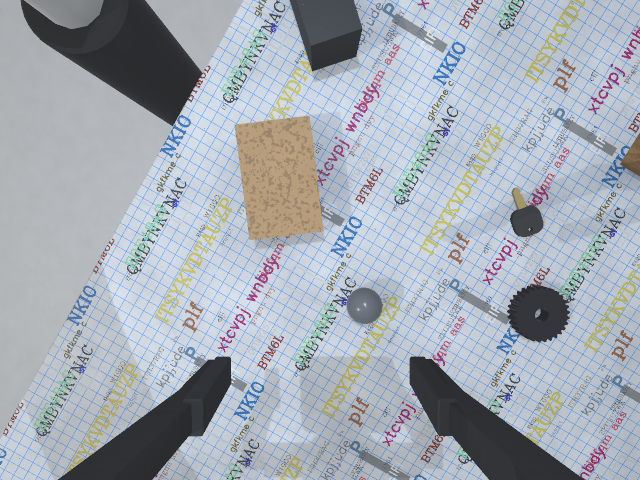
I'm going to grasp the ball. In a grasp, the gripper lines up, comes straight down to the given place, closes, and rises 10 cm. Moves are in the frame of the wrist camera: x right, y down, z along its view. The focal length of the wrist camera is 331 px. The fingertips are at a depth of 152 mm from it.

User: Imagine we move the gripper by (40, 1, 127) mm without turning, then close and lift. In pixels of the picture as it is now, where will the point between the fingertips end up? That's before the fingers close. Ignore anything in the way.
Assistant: (367, 311)

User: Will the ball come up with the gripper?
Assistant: No
